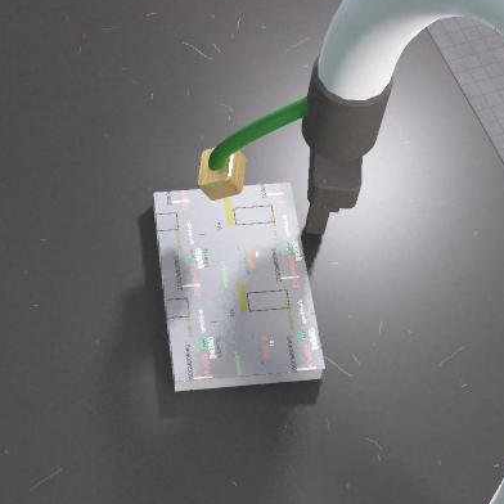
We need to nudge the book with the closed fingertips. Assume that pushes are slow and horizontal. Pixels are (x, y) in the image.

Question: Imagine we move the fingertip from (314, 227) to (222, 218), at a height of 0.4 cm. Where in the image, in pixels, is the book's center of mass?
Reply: (234, 282)

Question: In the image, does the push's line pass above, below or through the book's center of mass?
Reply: Above it

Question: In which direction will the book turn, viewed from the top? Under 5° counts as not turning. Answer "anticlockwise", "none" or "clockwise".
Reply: anticlockwise
